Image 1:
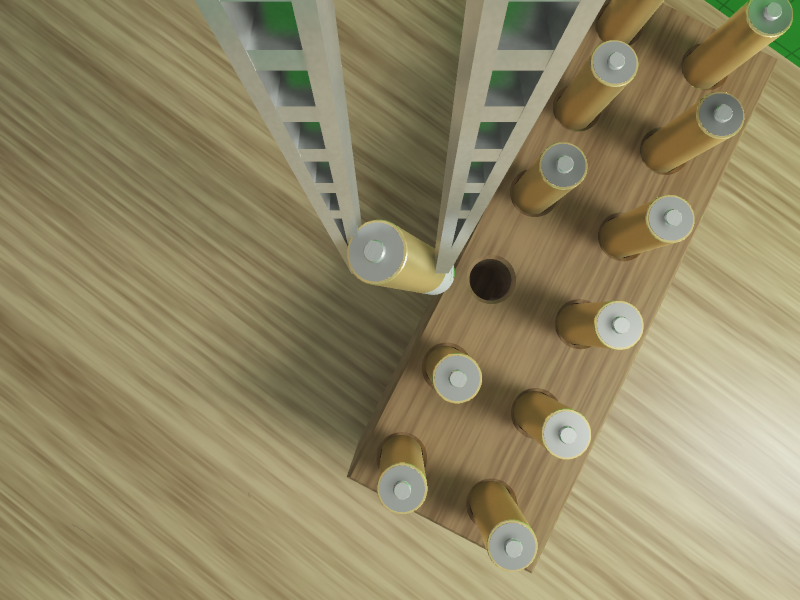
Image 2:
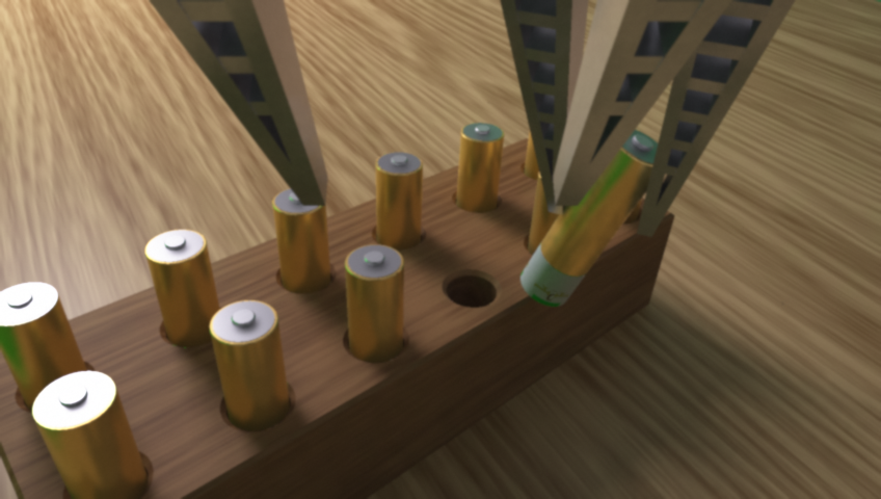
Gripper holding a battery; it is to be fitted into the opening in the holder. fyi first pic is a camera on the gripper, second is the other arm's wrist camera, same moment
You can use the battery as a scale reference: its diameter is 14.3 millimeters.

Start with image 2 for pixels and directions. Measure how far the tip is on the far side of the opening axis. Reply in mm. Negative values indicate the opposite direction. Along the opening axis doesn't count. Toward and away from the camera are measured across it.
-5.9
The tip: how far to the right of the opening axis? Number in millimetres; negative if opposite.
20.1
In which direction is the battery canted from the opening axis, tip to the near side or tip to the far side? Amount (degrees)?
4° to the far side
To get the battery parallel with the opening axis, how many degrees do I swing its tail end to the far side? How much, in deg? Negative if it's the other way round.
4
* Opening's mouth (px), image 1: (491,279)
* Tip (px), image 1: (433,273)
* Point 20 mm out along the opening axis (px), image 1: (505,272)
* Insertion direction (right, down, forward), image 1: [0.00, 0.05, 1.00]
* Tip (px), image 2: (543,287)
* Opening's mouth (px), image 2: (471,287)
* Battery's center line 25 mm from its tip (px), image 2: (587,222)
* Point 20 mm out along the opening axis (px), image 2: (476,231)
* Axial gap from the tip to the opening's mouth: 8.4 mm
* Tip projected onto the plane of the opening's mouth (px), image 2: (539,310)
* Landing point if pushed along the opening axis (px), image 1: (431,276)
